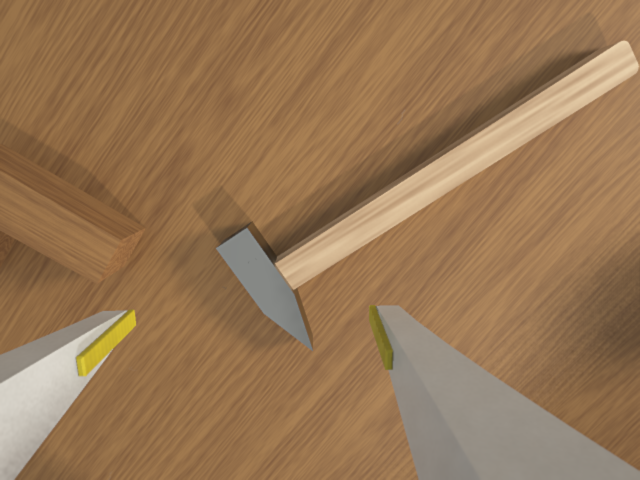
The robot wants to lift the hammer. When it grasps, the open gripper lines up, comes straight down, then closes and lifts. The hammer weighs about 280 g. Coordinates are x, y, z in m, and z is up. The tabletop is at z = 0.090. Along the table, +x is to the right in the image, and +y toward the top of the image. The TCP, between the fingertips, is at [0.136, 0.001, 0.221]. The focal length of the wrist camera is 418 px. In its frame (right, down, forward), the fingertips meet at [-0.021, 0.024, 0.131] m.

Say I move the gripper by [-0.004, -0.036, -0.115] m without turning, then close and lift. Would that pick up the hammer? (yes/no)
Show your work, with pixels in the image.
Open fingertips: [213, 296] and [335, 294]
Their height above the table: 0.015 m
Way in: clear.
The fingers overlap it by 0.006 m from their tips.
Width at the pads: 0.026 m
Once gripped, the pads press on it about 15° from head-on.
Weight: about 280 g
Center of mass: [293, 263], 0.022 m horizontally from the middle of where it's gripped
The pads can hold that.
Answer: yes

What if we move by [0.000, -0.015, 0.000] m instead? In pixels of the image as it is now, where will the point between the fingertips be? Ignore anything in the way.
[254, 359]

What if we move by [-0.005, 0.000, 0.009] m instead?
[232, 327]

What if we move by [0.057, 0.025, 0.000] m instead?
[437, 236]

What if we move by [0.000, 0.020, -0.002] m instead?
[251, 250]

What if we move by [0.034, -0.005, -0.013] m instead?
[356, 313]

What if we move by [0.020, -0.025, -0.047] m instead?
[314, 326]

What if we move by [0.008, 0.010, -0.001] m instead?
[279, 282]

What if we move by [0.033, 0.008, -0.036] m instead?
[349, 258]
